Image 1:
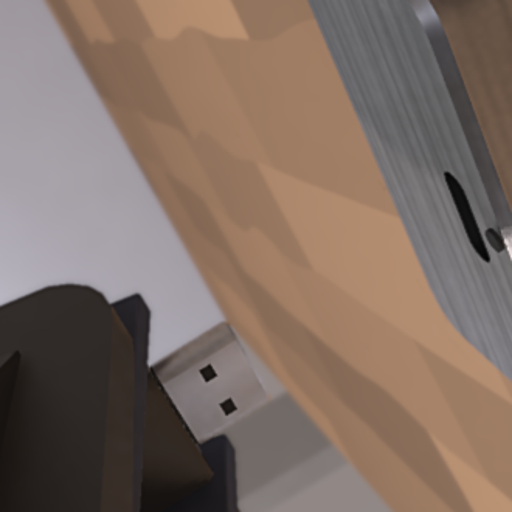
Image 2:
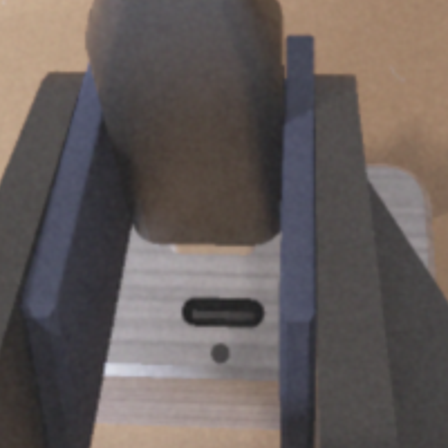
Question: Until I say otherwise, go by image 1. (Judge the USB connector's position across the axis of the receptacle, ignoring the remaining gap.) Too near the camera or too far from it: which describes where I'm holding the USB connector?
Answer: Too near the camera.

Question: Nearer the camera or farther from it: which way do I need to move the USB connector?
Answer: Farther from it.

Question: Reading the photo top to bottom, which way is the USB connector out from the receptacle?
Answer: Toward the bottom

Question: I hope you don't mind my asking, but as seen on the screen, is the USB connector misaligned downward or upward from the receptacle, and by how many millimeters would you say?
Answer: Downward, 0.9 mm

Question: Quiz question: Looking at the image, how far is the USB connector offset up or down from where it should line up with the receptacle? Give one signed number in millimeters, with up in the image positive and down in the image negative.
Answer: -0.9 mm
